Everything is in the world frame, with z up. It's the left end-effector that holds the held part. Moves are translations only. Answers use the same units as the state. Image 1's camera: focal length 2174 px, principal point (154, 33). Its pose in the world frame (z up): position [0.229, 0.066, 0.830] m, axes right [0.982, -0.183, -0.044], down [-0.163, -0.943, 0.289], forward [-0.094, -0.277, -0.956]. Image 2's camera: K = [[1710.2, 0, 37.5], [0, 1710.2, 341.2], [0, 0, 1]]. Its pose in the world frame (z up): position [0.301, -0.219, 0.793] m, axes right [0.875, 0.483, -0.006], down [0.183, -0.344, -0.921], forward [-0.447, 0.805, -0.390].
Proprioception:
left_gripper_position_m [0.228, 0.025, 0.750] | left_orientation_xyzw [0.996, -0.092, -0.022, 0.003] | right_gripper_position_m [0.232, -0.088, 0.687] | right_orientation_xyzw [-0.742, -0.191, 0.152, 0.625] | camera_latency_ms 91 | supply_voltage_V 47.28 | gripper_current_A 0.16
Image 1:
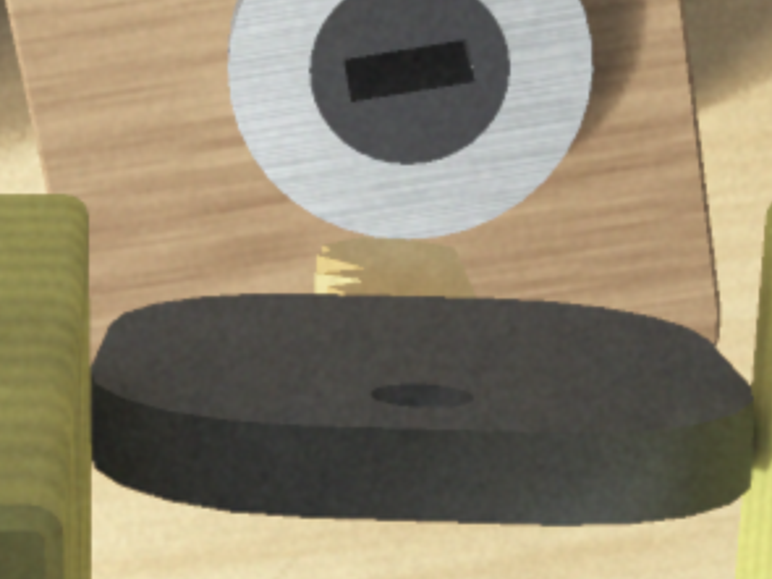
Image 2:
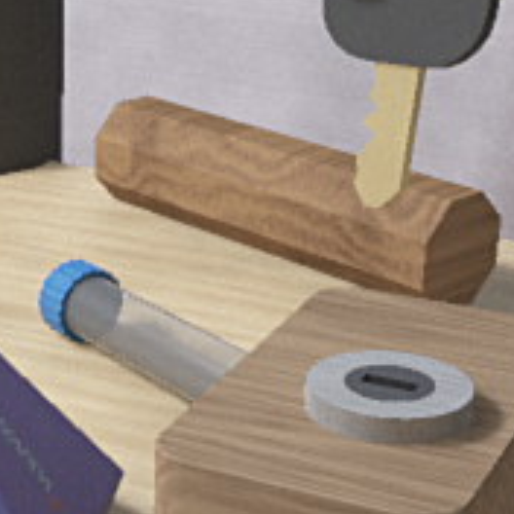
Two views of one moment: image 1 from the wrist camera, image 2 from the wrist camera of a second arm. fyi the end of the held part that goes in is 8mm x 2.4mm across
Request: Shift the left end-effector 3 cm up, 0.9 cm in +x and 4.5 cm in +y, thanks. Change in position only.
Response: [0.009, 0.045, 0.030]
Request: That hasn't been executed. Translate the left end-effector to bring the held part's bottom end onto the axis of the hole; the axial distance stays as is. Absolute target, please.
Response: [0.232, 0.027, 0.750]
